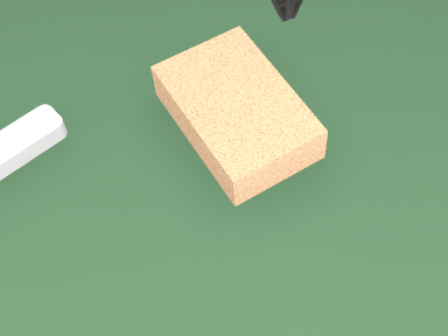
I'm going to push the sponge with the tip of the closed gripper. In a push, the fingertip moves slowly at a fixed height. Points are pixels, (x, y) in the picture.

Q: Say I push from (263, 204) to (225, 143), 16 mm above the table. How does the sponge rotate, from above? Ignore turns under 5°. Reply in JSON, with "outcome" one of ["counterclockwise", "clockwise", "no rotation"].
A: {"outcome": "clockwise"}
